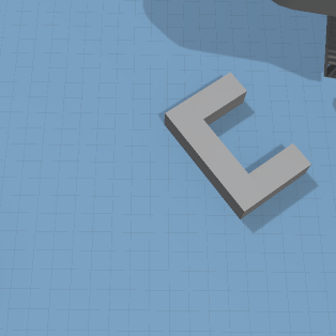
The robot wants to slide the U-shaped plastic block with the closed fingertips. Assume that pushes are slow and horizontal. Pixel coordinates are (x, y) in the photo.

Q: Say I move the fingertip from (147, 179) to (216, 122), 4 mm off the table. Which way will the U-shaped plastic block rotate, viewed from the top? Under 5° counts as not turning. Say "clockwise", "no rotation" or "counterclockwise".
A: clockwise
